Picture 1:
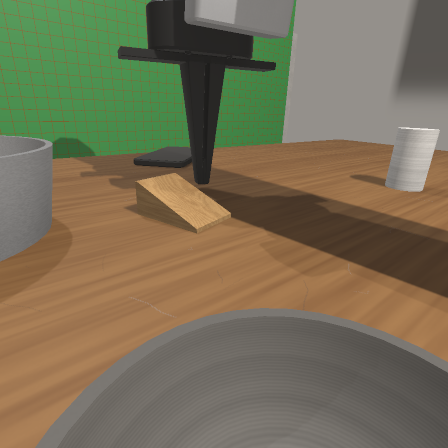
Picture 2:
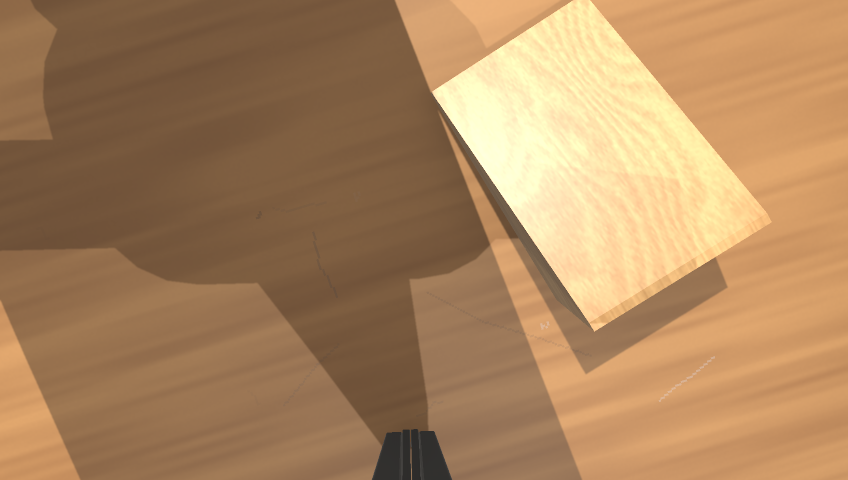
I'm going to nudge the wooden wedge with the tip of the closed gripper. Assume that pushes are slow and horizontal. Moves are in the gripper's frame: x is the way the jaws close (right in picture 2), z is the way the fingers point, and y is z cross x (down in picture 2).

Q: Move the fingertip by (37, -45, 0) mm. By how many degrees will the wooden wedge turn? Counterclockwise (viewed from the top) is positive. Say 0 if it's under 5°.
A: 18

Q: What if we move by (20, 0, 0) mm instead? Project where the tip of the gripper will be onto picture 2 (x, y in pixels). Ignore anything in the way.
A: (499, 448)
